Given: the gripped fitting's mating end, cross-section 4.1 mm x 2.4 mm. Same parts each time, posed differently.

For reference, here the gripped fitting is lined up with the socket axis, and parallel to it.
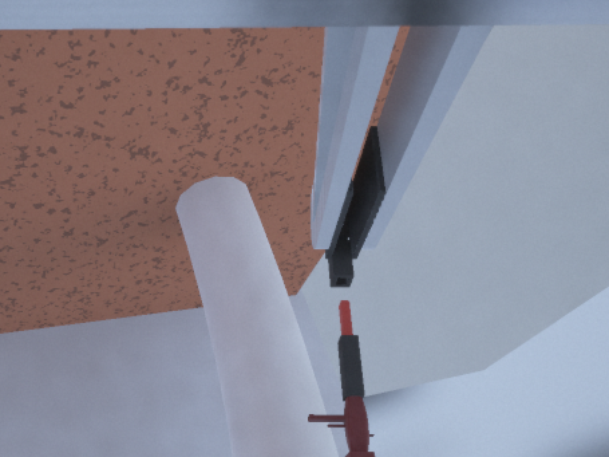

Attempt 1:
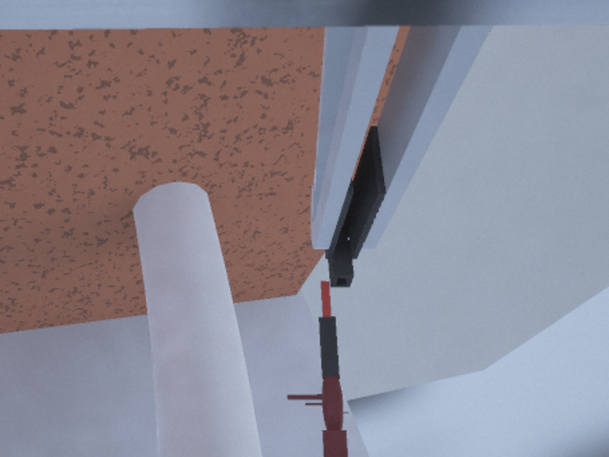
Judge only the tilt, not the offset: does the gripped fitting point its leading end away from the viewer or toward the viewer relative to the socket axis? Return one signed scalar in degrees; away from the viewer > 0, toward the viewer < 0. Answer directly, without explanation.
-9
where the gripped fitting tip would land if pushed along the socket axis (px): x=324, y=281
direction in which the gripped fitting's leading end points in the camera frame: [0.01, -0.92, 0.40]

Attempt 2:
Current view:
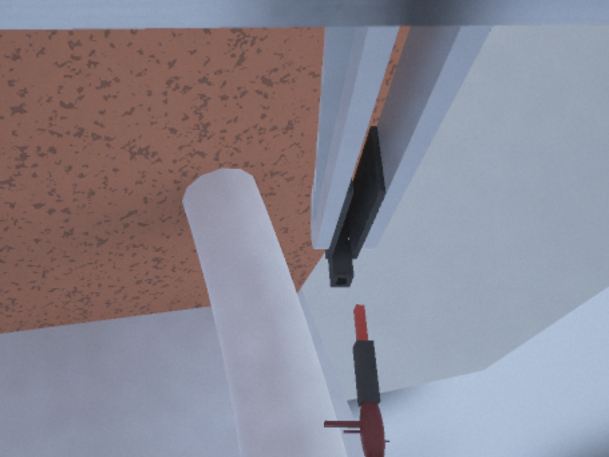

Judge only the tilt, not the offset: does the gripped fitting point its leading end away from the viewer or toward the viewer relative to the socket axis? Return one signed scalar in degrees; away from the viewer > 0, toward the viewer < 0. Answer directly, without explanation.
-2

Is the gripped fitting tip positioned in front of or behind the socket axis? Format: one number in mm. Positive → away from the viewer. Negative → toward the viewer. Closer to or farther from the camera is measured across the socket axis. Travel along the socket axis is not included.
1.2
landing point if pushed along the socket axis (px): x=356, y=282
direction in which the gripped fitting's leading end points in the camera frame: [0.02, -0.87, 0.50]

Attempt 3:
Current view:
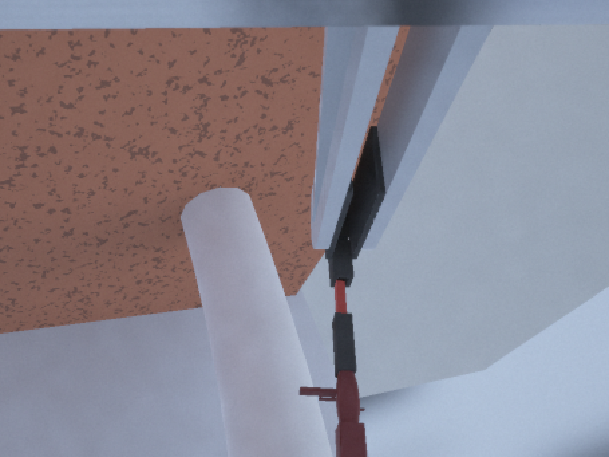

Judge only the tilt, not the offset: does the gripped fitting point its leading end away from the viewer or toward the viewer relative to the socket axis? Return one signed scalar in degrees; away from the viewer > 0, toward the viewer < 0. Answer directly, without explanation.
5

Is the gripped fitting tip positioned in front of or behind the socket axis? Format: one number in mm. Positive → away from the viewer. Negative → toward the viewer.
-1.6
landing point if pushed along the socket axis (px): x=339, y=279
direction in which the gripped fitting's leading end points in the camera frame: [0.06, -0.80, 0.59]

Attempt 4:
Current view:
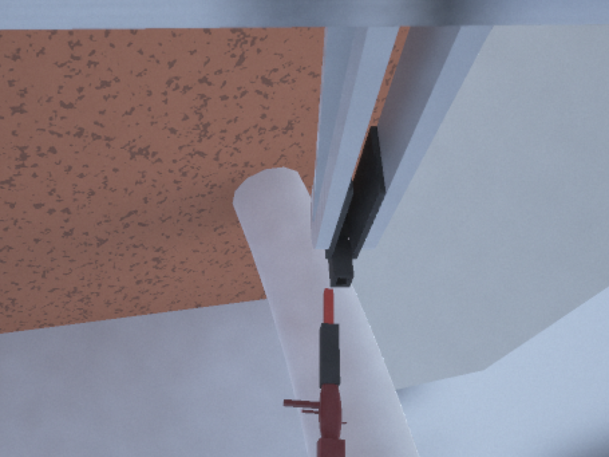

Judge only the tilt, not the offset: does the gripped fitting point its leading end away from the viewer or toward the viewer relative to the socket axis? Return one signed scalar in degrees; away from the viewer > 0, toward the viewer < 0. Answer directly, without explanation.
-2

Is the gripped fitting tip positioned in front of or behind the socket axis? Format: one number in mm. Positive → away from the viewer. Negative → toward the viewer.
-2.2
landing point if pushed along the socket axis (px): x=327, y=279
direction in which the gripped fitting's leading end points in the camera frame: [0.08, -0.86, 0.50]

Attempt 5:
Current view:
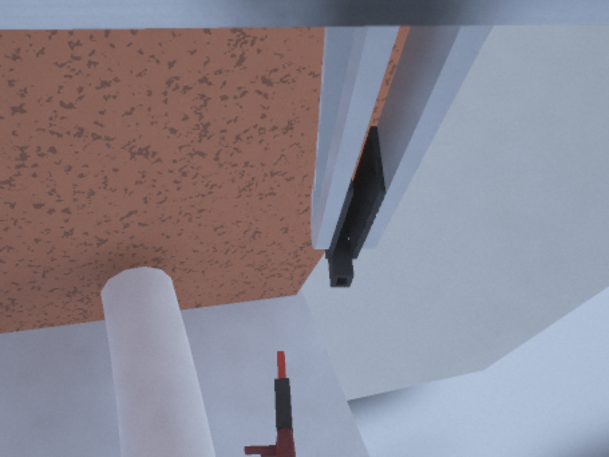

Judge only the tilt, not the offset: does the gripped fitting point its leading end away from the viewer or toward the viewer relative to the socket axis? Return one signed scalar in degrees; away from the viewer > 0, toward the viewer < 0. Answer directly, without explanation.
15

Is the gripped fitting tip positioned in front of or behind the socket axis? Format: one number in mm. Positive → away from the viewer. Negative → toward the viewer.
28.2
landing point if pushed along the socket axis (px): x=280, y=322
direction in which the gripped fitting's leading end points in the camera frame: [0.03, -0.68, 0.73]

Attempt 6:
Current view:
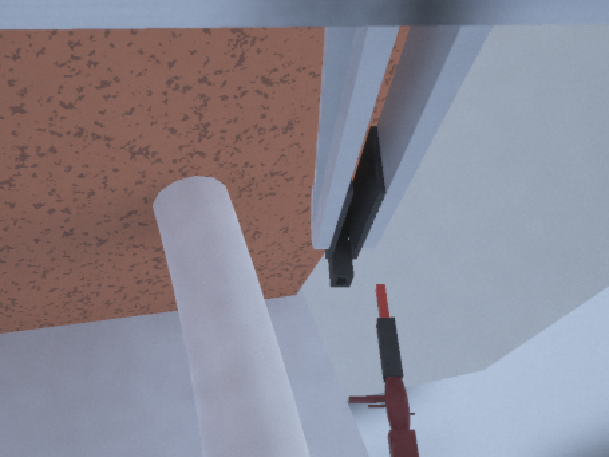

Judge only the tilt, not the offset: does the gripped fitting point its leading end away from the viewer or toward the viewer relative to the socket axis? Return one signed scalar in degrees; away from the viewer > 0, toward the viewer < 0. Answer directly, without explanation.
0
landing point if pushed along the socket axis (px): x=379, y=282
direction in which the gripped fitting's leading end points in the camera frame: [0.02, -0.85, 0.53]

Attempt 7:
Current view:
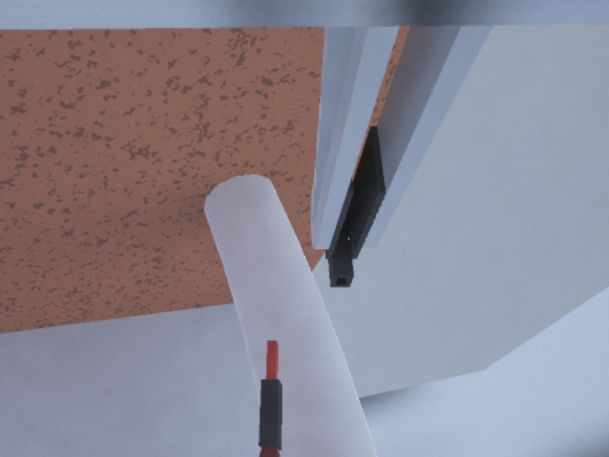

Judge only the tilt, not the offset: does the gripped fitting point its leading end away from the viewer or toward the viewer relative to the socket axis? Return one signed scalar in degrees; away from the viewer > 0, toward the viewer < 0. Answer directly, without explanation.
-1

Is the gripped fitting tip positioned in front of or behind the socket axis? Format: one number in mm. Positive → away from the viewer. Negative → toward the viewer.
-3.4
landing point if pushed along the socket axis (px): x=271, y=279
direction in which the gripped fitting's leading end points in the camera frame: [0.07, -0.86, 0.51]
